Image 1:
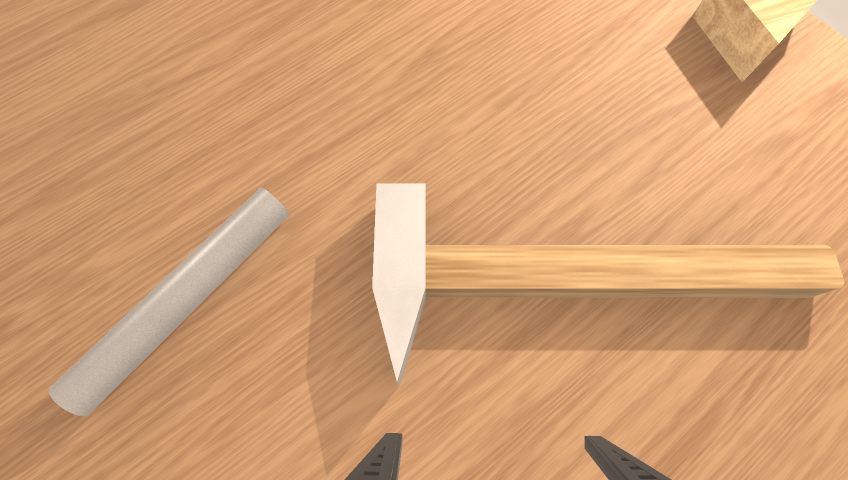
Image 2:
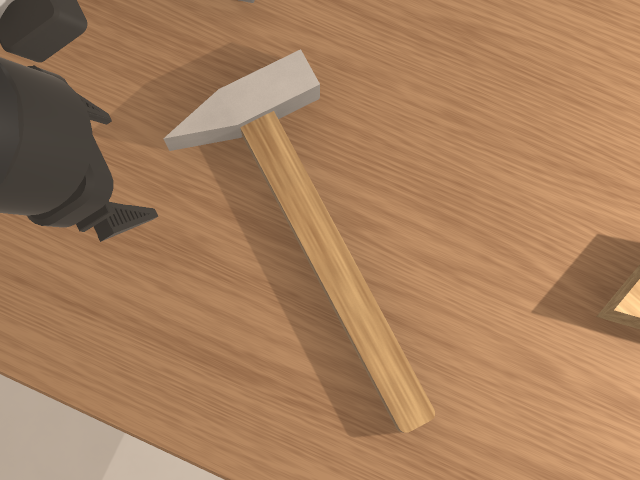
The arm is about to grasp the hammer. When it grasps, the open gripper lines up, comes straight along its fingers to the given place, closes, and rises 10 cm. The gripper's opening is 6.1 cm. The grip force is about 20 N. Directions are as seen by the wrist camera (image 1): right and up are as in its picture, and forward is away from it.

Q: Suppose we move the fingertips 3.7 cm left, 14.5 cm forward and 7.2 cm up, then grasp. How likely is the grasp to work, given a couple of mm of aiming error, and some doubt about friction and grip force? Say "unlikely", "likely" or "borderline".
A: likely

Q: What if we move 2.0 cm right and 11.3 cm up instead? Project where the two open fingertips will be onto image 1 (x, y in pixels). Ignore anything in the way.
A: (461, 103) and (643, 104)

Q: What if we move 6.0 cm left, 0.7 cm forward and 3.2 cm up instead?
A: (231, 339) and (405, 341)
